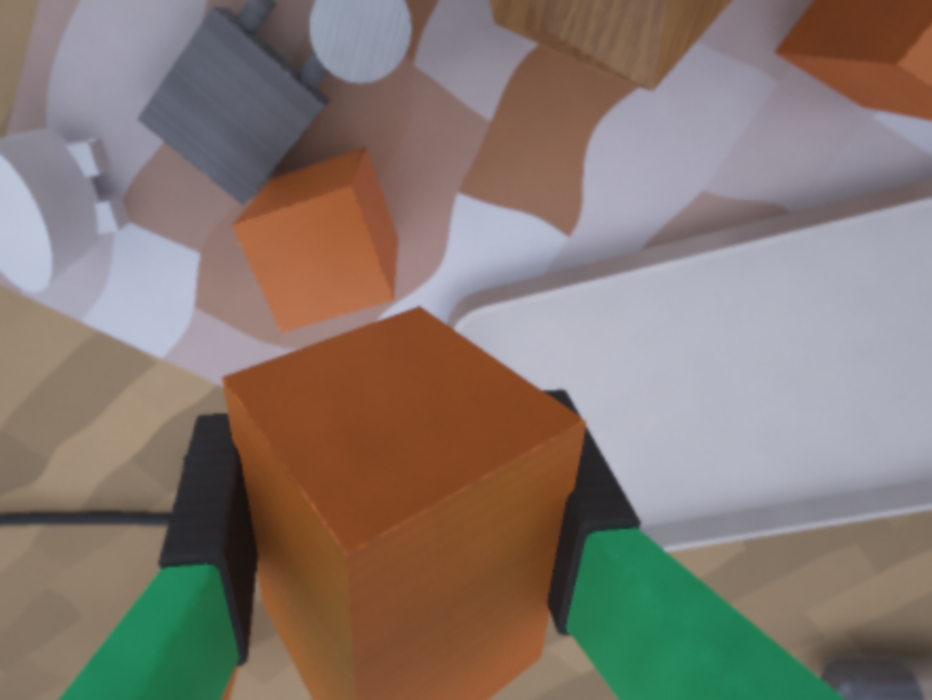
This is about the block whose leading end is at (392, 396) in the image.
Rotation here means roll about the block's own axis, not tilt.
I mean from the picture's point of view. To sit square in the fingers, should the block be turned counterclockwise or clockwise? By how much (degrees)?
clockwise, 28 degrees

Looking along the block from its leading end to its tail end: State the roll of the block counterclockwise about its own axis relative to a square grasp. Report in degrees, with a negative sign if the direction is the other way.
28
